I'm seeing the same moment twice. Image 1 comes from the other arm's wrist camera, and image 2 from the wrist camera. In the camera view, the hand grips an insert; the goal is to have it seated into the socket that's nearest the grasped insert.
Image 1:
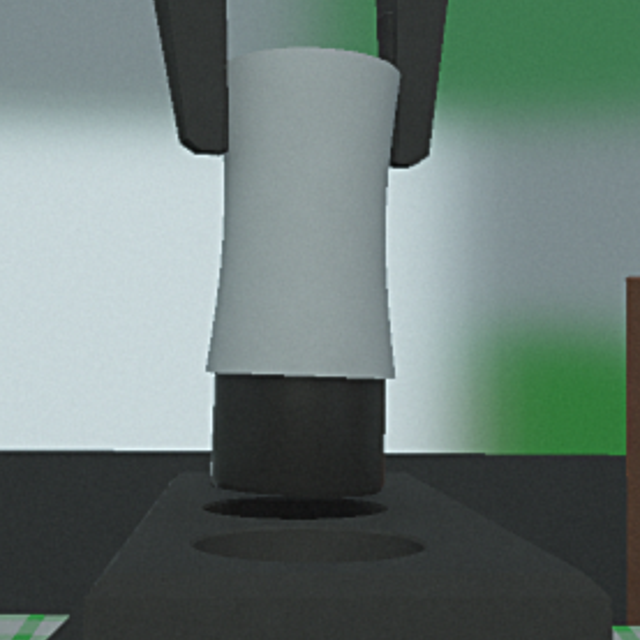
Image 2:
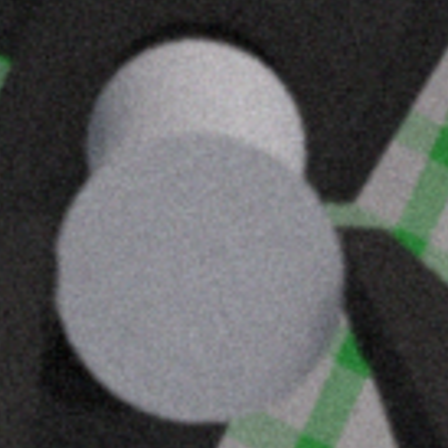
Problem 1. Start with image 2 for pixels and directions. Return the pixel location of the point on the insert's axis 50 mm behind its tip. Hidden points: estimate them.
(196, 212)
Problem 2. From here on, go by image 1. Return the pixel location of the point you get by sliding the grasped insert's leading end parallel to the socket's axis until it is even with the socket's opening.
(296, 507)
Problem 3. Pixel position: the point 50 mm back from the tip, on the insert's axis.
(304, 204)
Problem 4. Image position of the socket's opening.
(294, 506)
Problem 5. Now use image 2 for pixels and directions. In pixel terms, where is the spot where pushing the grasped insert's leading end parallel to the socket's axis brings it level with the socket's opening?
(194, 113)
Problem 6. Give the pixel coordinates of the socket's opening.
(196, 115)
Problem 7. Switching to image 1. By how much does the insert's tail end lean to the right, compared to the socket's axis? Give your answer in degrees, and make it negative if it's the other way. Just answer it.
2
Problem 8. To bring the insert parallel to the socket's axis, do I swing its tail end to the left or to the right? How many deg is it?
Left, 2 deg
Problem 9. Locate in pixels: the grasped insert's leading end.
(296, 487)
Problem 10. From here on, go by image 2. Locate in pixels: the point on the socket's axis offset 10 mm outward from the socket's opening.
(198, 131)
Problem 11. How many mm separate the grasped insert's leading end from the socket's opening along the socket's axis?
3.3 mm
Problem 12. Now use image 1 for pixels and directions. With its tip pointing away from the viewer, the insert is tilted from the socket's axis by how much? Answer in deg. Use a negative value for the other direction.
0
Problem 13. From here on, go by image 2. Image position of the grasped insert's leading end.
(194, 118)
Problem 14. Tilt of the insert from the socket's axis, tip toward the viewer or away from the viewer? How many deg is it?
Away, 1 deg
